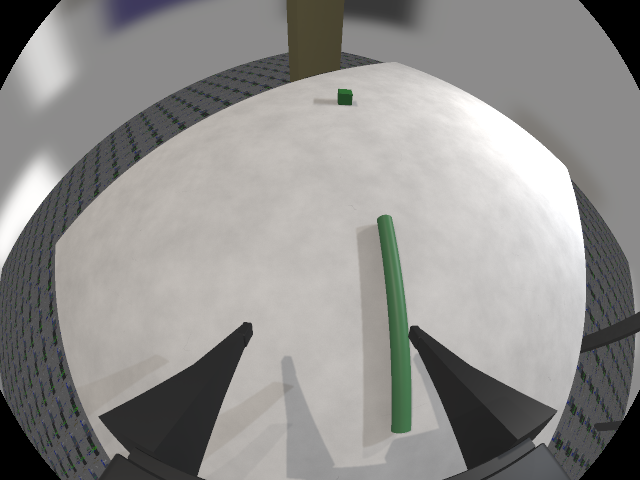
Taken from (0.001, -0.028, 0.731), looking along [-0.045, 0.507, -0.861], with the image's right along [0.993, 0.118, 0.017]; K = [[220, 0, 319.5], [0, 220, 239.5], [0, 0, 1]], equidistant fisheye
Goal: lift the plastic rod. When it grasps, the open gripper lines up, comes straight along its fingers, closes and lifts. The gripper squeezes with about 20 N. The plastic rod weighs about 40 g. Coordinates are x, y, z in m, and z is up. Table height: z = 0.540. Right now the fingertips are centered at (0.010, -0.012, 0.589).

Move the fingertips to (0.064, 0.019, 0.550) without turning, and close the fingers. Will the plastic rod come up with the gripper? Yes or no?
Yes
